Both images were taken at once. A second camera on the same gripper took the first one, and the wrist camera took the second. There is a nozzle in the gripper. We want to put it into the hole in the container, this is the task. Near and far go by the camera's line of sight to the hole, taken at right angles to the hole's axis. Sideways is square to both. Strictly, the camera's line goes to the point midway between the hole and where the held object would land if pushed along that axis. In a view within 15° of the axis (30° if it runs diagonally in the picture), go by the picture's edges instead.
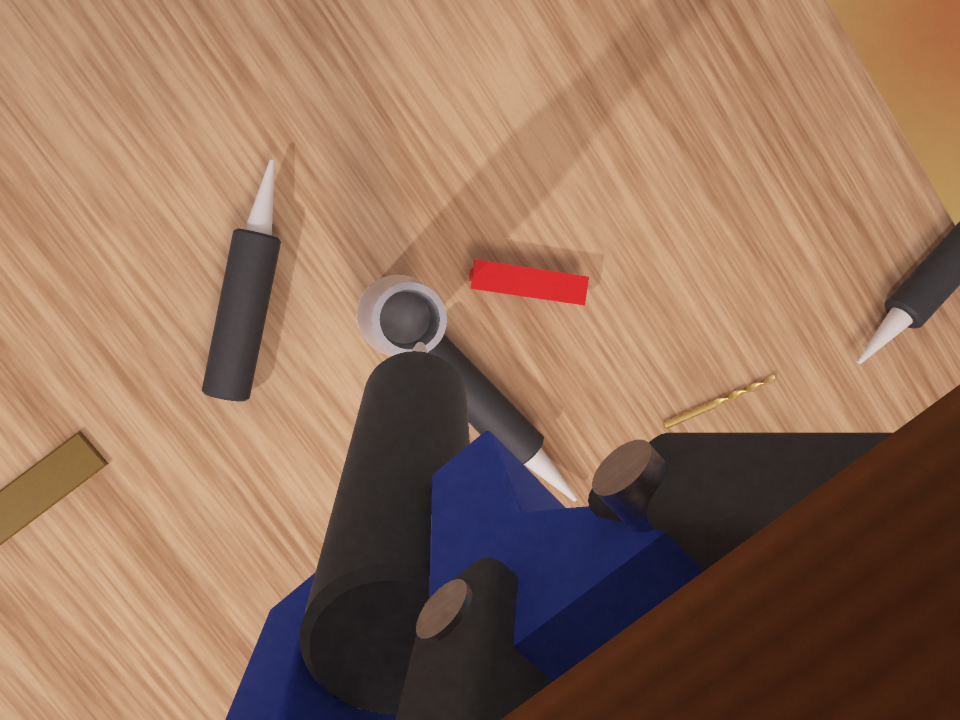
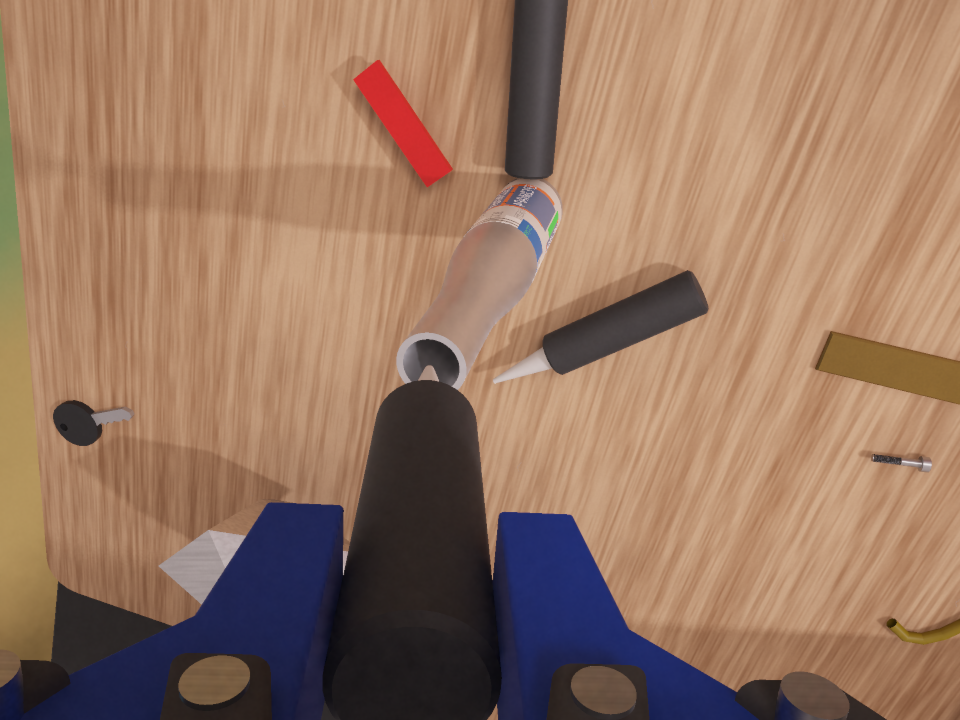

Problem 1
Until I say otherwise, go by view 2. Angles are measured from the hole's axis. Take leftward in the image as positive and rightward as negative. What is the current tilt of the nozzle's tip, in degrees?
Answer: 9.6°
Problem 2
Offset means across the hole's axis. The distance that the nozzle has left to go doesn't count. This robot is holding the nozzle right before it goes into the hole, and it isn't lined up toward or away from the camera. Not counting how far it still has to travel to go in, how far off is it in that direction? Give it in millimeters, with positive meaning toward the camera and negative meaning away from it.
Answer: +5.2 mm
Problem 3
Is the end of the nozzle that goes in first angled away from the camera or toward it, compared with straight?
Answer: away
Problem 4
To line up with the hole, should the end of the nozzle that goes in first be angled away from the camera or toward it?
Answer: toward
